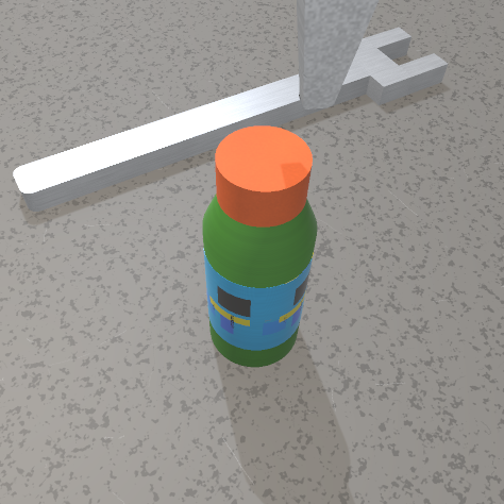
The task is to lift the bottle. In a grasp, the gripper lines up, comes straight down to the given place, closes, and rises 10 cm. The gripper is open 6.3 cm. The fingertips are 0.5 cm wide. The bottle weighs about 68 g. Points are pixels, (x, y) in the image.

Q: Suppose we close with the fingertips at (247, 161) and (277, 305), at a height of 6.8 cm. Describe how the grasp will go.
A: It's held firmly, and lifts cleanly.
